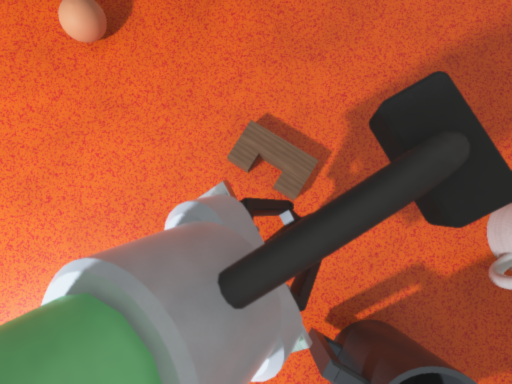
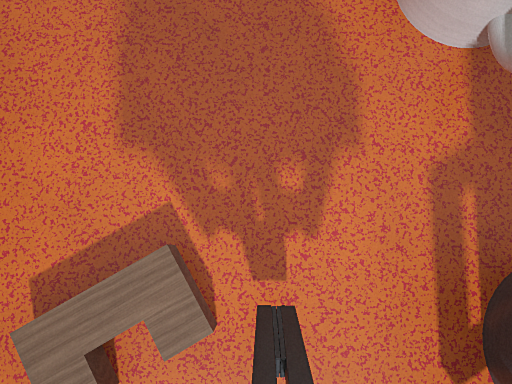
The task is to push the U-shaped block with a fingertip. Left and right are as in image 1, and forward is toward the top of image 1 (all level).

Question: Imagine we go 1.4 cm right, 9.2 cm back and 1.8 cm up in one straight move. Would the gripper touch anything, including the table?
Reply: Yes.
